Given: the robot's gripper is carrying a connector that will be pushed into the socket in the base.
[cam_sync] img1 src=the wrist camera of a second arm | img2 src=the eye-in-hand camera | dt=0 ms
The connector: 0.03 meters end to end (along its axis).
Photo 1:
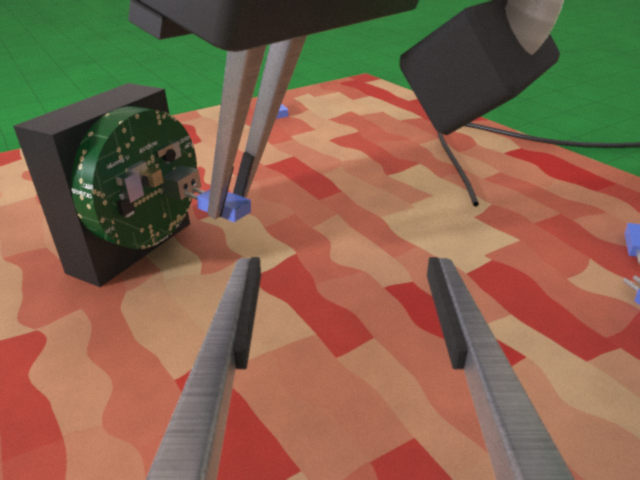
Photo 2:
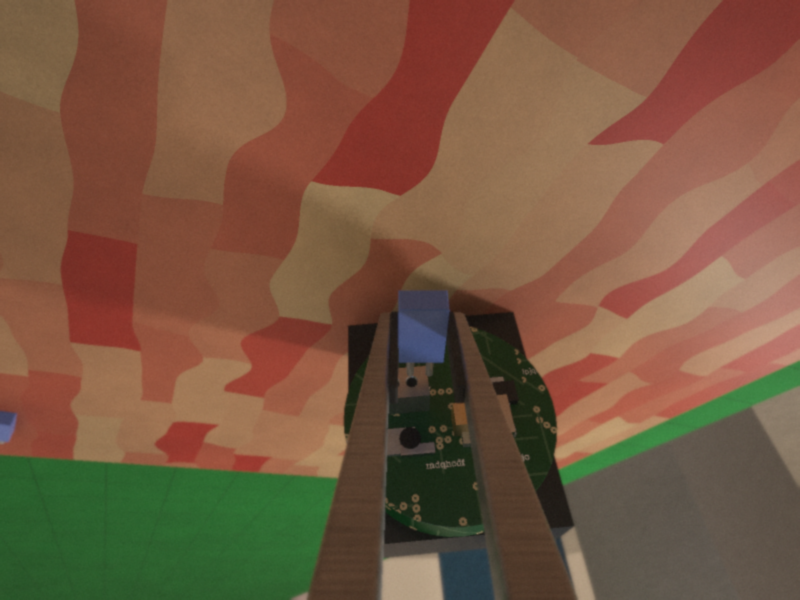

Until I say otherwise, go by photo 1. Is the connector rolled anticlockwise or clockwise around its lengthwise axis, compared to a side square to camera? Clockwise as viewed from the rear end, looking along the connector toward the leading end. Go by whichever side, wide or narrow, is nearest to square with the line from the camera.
anticlockwise
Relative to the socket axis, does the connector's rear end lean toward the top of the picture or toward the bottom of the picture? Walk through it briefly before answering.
Leading end at [189, 191]
30 mm back along its center line: [243, 211]
If it were straight, that would be at [244, 205]
The difference has a component of 5.8 px toward the bottom of the picture
At about 2.38 px/mm, that's 5.8 / 2.38 = 2.4 mm
Its rear end leans asin(2.4 / 30) = 5° that way, so its leading end points toward the top of the picture
Answer: down
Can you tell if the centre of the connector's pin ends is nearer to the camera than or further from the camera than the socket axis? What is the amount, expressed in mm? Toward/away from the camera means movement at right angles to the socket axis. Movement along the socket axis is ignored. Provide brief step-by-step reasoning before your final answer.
Photo 1: leading end at [189, 191], socket at [189, 184]
Photo 2: leading end at [419, 373], socket at [402, 382]
Let g be the gap along the axis, d the offset away from photo 1's camera, and s the offset downward in photo 1
s ≈ 3.0 mm
In photo 1 it looks 0.5 mm out along the axis: 0.77 g + 0.64 d = 0.5
In photo 2 it looks 4.7 mm across the axis (right is positive): -0.84 d + 0.54 s = 4.7
Solving: g = 3.7 mm, d = -3.7 mm
Answer: nearer, 3.7 mm
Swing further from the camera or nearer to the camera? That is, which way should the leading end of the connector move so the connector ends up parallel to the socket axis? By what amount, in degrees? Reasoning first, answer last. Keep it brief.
If it were straight, the connector would be seen about 50° from end-on
It's seen about 51° from end-on
Its rear end leans 51 - 50 = 1° further from the camera, so its leading end points nearer to the camera
Answer: further, 1 degree
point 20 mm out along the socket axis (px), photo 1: [225, 193]
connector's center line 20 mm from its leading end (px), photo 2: [422, 327]
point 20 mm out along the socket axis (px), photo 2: [400, 344]
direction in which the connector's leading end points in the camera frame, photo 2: [0.00, 0.67, 0.74]
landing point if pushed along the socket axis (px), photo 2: [419, 379]
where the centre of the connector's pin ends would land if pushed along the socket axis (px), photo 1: [183, 189]
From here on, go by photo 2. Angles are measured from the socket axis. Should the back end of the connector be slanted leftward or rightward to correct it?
It should be slanted leftward.
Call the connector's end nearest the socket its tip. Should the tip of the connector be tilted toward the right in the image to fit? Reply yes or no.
yes
